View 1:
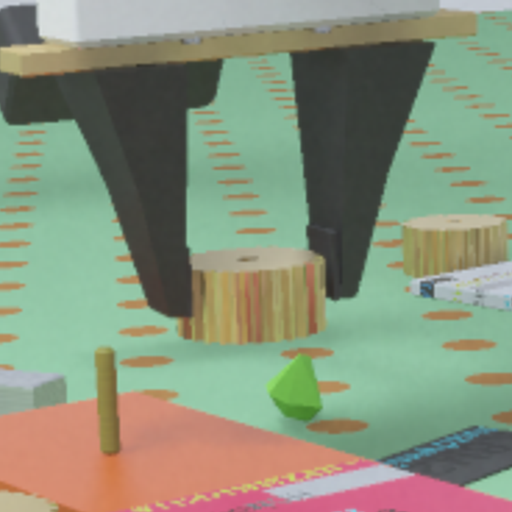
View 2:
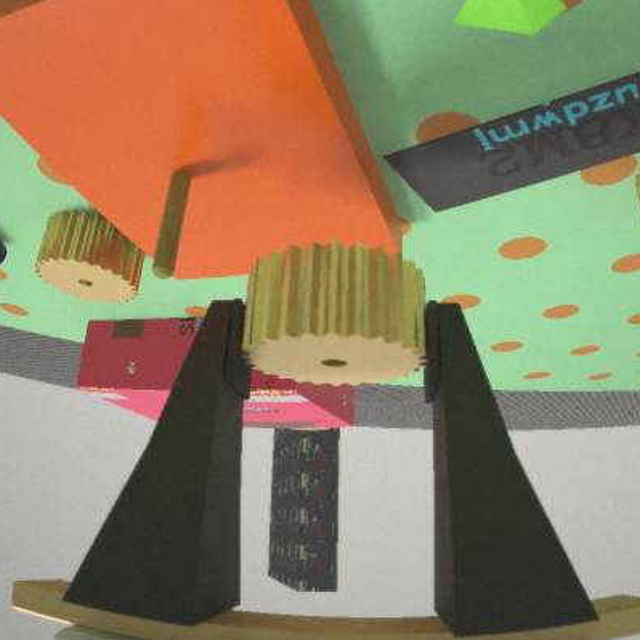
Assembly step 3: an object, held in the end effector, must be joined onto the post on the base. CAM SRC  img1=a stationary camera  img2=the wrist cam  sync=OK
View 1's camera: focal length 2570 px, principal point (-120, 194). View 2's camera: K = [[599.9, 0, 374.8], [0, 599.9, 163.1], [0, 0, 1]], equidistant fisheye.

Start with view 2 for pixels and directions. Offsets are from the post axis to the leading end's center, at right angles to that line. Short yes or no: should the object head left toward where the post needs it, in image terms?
Yes
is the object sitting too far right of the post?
yes
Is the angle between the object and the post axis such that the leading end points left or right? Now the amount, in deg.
0°
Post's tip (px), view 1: (104, 347)
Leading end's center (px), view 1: (251, 329)
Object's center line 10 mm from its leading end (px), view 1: (249, 290)
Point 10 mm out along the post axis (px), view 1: (102, 308)
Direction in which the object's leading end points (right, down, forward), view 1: [0.07, 0.99, 0.13]
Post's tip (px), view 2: (161, 276)
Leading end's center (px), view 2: (336, 281)
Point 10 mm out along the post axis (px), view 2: (154, 317)
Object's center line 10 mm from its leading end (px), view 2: (335, 325)
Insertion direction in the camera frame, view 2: [0.00, -0.82, 0.58]
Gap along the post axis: 0.2 mm
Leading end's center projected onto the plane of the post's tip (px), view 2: (336, 281)
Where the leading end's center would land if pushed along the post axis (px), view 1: (251, 330)
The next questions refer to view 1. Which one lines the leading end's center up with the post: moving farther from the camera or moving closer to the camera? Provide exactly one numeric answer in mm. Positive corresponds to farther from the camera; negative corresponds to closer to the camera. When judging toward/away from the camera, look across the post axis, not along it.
-13.1
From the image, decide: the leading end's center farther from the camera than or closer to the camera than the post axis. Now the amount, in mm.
13.1 mm farther
